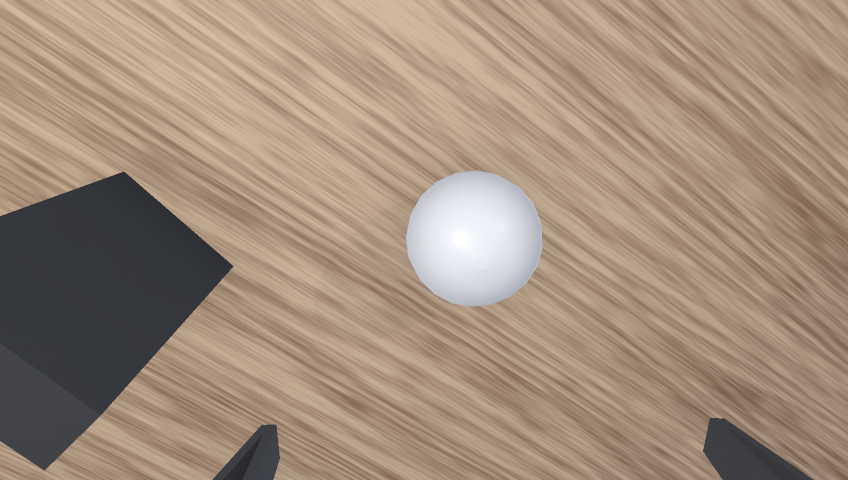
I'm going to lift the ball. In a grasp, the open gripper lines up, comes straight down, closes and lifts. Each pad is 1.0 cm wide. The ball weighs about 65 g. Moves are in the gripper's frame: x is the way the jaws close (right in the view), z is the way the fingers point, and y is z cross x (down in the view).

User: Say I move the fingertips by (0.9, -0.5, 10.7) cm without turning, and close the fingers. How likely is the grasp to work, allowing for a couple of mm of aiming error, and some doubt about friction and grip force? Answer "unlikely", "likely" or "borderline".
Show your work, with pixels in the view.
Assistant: Open fingertips: (357, 263) and (596, 261)
Their height above the table: 3.5 cm
Way in: clear.
The fingers overlap it by 2.4 cm from their tips.
Width at the pads: 5.6 cm
Once gripped, the pads press on it about 15° from head-on.
Weight: about 65 g
Center of mass: (473, 238), 0.9 cm horizontally from the middle of where it's gripped
The pads can hold that.
Answer: likely

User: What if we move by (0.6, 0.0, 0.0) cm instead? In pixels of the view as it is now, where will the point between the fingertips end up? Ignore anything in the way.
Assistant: (517, 437)

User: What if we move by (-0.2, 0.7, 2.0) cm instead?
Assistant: (476, 410)
